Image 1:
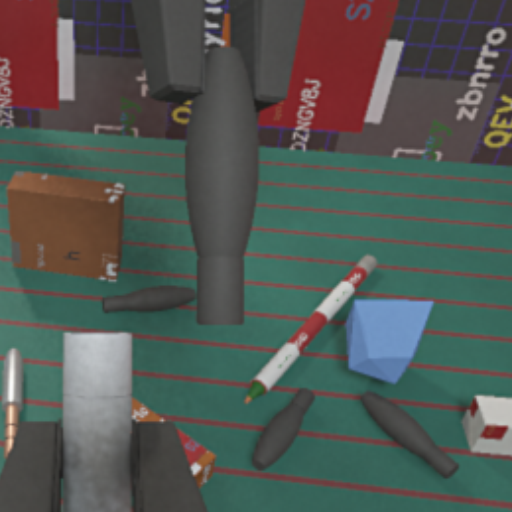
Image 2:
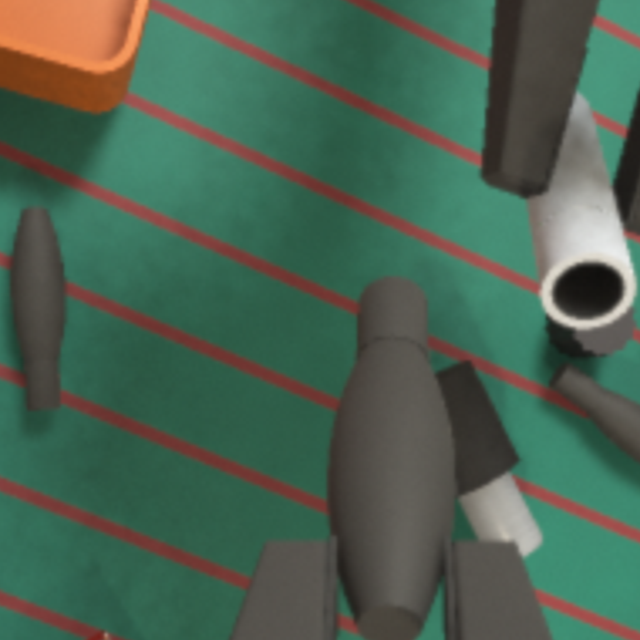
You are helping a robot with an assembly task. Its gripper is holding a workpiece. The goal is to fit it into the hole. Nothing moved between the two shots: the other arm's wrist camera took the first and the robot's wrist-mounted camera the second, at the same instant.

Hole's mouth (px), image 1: (97, 333)
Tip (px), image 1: (219, 324)
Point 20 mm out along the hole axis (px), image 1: (98, 222)
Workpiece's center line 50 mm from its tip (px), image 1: (222, 67)
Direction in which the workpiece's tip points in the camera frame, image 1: [-0.02, 1.00, -0.03]
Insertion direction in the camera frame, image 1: [-0.01, 1.00, -0.04]
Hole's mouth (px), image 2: (588, 291)
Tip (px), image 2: (392, 302)
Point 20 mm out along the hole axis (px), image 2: (609, 391)
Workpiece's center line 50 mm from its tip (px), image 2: (389, 603)
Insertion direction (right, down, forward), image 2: [0.02, -0.62, 0.79]
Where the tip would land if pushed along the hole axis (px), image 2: (392, 295)
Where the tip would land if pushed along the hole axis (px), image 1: (219, 333)

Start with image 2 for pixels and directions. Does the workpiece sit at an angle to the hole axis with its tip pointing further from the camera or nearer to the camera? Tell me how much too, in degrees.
0°

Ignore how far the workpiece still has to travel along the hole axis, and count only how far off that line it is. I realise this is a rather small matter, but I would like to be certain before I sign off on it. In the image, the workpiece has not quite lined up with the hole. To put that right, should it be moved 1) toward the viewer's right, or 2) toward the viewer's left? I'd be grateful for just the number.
1

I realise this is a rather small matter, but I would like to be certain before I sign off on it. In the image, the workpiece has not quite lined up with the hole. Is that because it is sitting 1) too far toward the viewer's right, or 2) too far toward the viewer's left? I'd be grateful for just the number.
2

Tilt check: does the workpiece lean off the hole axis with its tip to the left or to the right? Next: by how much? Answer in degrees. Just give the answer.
Right, 1°
